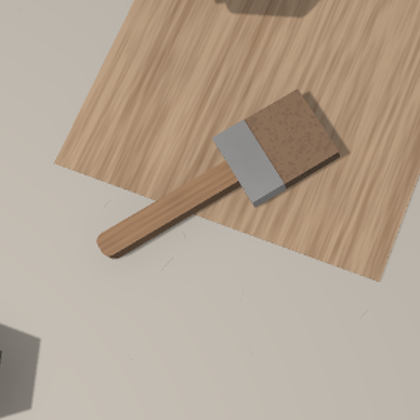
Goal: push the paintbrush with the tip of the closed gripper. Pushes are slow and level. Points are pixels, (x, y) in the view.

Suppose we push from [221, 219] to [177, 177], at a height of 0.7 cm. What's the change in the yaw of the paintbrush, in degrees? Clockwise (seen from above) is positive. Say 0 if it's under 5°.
21
